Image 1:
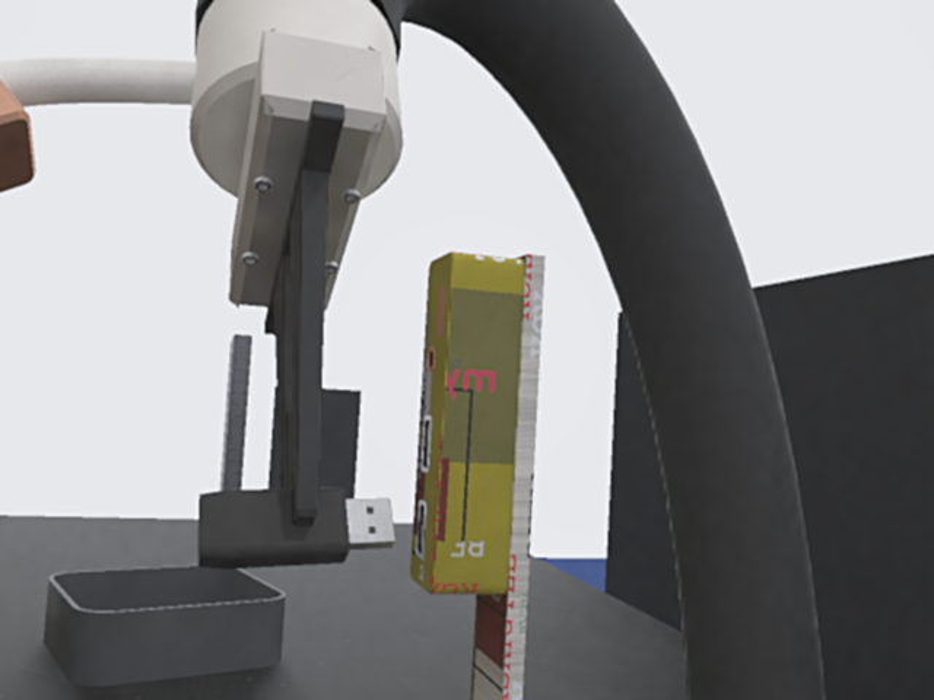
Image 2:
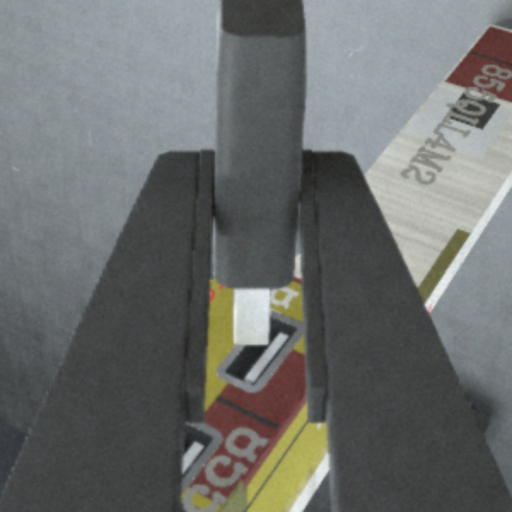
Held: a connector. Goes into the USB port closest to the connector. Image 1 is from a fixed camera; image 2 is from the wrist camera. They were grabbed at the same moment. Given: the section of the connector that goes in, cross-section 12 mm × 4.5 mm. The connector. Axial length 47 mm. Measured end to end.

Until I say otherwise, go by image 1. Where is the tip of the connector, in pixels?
[391, 522]
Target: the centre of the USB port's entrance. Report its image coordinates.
[421, 529]
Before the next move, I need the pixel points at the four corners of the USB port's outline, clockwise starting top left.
[420, 503], [425, 506], [422, 554], [417, 551]
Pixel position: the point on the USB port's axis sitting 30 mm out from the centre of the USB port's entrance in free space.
[304, 527]
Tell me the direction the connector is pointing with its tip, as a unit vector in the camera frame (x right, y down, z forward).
[0.95, 0.02, 0.31]
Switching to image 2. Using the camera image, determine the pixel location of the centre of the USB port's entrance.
[261, 350]
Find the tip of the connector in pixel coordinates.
[250, 313]
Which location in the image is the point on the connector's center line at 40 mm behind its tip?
[260, 55]
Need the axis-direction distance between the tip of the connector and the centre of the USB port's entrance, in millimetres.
8.2 mm
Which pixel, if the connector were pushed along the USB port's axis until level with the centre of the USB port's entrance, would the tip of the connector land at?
[250, 355]
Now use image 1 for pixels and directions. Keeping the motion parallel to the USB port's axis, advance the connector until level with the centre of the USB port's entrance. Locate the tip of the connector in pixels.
[422, 523]
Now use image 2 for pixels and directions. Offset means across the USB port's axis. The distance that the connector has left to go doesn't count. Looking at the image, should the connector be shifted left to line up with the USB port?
No
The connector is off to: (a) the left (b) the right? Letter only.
a
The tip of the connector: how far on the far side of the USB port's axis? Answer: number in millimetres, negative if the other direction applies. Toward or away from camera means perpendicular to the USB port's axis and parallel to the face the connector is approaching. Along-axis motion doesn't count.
-0.9
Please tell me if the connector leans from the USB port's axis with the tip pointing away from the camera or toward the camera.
Toward
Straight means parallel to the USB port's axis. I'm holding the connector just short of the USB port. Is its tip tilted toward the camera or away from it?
Toward the camera.
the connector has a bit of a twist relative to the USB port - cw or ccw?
ccw
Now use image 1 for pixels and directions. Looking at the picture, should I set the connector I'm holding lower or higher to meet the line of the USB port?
lower
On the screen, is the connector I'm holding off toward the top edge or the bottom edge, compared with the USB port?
top
